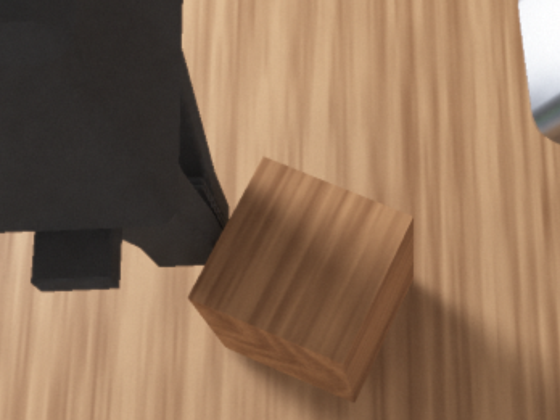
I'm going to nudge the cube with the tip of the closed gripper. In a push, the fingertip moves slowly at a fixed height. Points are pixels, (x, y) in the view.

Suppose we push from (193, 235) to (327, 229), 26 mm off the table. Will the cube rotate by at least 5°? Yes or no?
Yes
